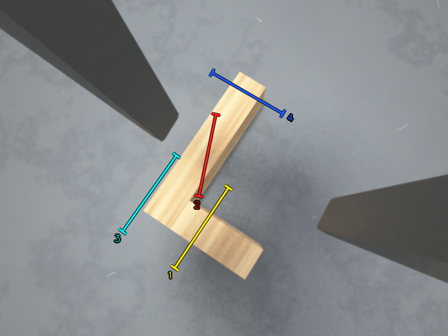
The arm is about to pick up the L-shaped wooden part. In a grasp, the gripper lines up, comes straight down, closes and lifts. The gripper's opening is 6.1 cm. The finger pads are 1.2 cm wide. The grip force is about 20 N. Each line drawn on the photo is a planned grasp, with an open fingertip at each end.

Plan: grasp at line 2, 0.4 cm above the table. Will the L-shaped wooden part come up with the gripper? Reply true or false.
false
